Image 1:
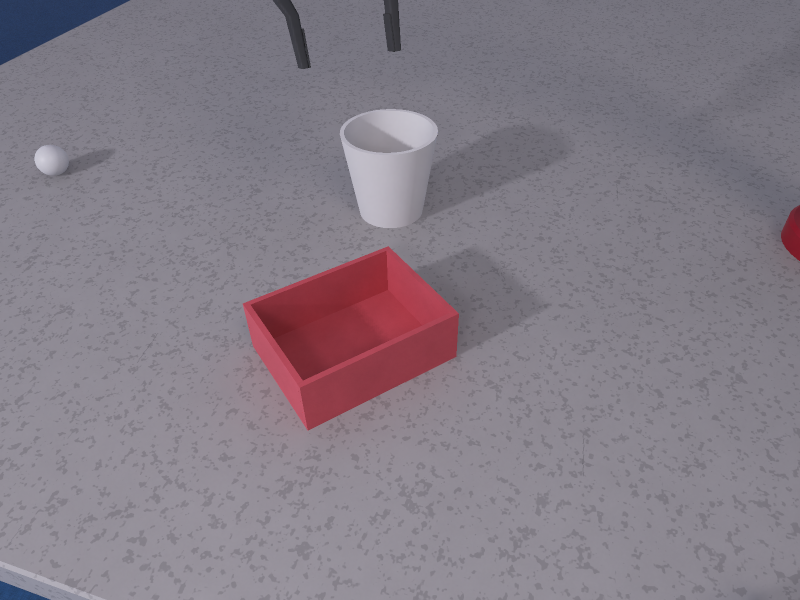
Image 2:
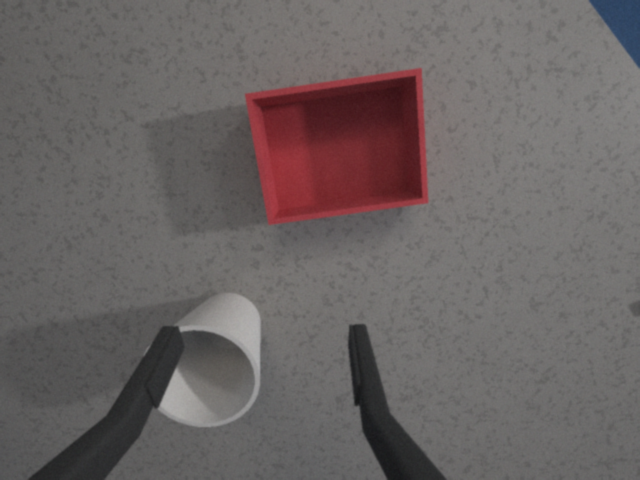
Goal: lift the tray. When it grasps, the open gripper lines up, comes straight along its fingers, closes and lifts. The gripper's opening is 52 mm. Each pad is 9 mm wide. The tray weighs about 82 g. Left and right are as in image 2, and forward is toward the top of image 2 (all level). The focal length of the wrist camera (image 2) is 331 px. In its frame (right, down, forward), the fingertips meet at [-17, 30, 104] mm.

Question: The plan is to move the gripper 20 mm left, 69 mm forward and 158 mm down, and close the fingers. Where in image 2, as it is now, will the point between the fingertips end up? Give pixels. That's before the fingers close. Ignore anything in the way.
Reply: [266, 131]

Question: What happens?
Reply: It's held firmly, and lifts cleanly.
